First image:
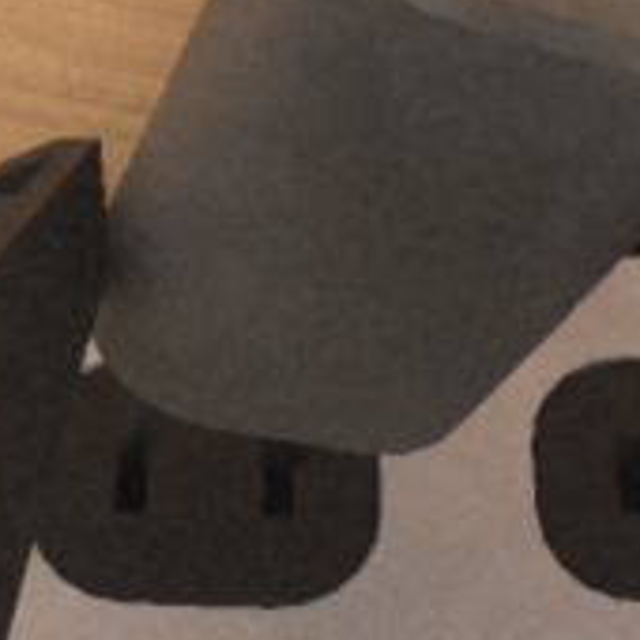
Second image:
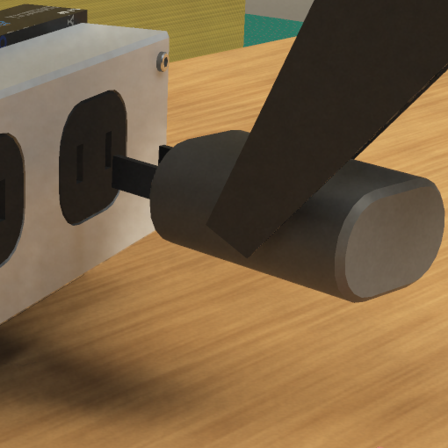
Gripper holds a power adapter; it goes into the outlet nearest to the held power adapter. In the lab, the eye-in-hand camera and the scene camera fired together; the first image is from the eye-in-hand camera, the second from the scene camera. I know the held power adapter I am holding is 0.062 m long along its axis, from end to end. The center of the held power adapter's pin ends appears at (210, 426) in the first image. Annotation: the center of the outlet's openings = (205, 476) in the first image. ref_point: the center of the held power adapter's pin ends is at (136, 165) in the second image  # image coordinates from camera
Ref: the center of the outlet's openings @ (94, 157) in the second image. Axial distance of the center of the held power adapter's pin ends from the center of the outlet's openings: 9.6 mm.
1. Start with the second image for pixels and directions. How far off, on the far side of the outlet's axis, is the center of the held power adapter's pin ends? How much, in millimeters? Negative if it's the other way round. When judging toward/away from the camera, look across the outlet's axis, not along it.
-1

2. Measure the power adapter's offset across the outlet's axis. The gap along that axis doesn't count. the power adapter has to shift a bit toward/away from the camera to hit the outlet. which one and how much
away, 1 mm

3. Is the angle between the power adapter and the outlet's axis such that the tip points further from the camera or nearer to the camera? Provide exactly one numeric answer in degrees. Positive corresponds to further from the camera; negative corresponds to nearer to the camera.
+19

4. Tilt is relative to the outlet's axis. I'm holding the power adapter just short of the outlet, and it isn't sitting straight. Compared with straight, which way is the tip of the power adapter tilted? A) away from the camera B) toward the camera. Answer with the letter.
A

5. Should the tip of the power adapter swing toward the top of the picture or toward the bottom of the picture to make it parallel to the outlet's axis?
Down

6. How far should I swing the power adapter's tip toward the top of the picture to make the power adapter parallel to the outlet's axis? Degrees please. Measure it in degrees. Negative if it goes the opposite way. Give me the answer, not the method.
-6

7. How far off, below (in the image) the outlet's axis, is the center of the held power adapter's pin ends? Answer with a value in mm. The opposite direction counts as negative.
+1

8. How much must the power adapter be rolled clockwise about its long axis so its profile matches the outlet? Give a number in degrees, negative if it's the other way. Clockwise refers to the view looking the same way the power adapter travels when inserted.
0

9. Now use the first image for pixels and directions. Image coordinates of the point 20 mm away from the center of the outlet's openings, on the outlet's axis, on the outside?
(193, 370)

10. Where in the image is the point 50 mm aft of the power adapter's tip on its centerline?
(481, 47)

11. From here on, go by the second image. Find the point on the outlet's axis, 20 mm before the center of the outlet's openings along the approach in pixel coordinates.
(188, 169)

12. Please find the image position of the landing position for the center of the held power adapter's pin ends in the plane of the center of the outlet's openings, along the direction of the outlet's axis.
(92, 159)

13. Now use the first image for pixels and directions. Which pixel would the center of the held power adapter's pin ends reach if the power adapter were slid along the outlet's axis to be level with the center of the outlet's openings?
(215, 473)
